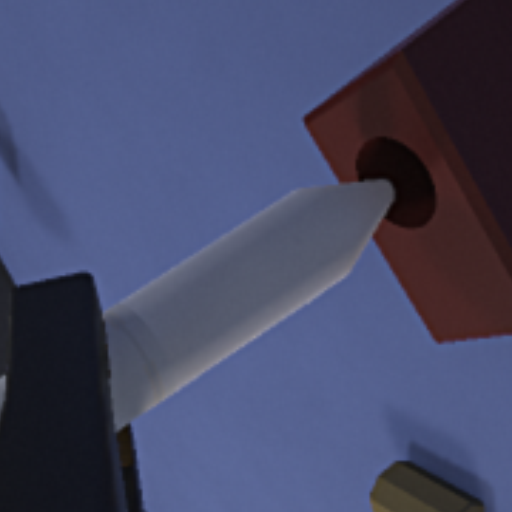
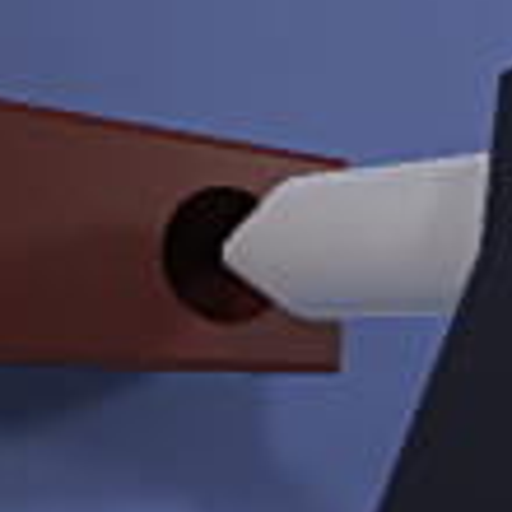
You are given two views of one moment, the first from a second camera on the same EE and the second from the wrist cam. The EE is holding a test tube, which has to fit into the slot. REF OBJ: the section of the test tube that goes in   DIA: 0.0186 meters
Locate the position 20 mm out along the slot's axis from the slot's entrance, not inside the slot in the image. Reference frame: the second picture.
(308, 248)
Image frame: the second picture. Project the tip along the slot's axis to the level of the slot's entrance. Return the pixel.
(228, 254)
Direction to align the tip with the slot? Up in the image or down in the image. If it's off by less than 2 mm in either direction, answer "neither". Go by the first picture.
neither
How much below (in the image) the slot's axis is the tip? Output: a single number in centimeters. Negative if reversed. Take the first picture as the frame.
0.0
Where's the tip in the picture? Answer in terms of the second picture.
(237, 253)
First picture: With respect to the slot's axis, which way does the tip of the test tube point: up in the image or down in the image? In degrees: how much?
Down, 5.0°
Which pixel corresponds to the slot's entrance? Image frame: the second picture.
(228, 255)
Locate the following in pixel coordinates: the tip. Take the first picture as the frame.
(385, 190)
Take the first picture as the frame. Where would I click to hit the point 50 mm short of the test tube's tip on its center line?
(176, 328)
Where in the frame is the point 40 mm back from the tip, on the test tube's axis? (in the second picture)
(438, 238)
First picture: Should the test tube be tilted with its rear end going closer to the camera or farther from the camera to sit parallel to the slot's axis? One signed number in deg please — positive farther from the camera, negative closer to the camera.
0.6
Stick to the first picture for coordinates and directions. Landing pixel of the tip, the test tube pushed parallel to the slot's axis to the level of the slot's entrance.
(394, 184)
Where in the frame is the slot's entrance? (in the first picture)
(394, 184)
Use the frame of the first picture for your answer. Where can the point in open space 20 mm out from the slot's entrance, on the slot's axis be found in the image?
(319, 245)
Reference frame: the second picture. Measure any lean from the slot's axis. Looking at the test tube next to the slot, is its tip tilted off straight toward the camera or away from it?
Its tip is tilted off toward the camera.
